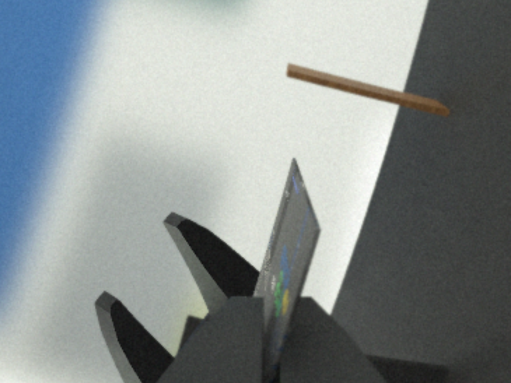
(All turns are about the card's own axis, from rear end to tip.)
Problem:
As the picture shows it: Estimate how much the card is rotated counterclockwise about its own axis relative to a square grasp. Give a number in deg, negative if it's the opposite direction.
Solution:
-15.1
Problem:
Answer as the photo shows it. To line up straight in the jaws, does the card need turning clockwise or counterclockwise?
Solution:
Counterclockwise
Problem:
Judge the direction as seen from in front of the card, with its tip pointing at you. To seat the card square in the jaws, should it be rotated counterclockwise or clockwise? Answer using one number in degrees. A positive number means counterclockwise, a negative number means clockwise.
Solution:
-15.1
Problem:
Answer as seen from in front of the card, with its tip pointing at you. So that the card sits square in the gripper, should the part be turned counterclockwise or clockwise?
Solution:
Clockwise
